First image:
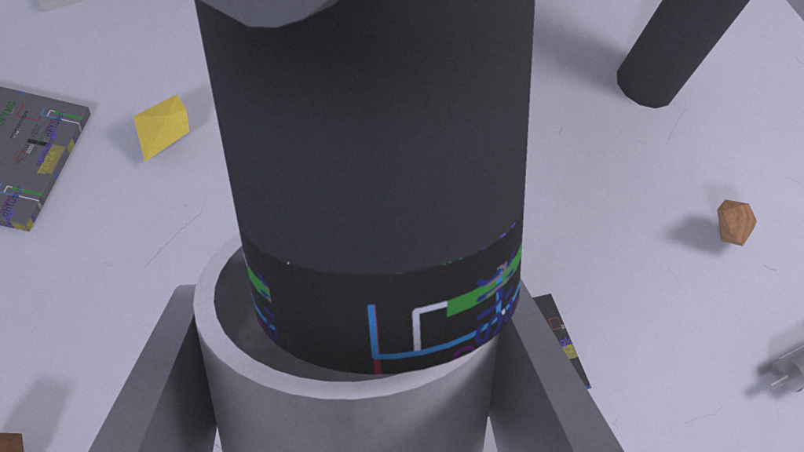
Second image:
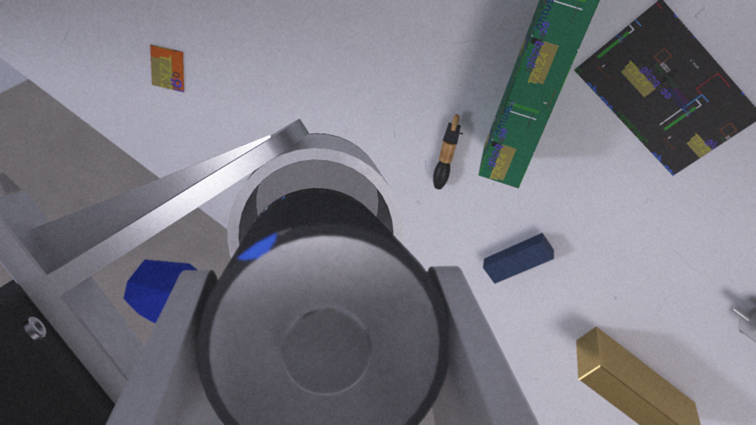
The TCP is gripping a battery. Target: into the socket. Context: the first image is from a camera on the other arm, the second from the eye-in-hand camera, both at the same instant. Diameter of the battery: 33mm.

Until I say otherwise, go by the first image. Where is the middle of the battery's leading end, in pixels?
(387, 285)

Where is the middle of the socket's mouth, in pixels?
(350, 281)

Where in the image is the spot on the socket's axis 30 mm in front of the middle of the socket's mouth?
(343, 59)

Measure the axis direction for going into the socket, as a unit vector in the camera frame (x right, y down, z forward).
[-0.02, 0.83, 0.56]

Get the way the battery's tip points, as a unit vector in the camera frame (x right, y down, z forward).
[0.04, 0.86, 0.51]

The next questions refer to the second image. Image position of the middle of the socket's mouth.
(316, 236)

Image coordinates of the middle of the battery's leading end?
(316, 261)

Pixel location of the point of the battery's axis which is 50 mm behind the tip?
(323, 325)

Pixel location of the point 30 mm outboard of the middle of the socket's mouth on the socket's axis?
(315, 275)

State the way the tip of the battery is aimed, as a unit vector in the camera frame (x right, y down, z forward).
[-0.12, -0.11, 0.99]

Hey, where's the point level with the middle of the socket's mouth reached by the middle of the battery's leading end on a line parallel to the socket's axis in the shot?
(316, 259)

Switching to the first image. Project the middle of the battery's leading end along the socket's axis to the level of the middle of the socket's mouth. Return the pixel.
(386, 294)

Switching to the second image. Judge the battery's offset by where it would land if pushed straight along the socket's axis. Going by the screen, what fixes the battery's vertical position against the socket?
Bring it higher

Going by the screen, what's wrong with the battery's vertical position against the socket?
It's low

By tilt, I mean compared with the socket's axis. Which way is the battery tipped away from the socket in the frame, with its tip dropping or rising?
dropping

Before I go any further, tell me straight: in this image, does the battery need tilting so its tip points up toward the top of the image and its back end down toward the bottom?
Yes

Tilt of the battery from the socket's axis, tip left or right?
left

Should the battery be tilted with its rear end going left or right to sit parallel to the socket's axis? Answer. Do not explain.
left

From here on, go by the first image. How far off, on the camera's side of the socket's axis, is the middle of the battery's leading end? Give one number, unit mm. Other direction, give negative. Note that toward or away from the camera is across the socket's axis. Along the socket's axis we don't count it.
3

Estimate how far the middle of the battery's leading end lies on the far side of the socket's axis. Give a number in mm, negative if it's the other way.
-3

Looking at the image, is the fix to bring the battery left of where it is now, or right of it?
The fix is to bring it left.

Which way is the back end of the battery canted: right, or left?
It's canted left.

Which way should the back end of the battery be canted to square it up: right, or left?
It should be canted right.
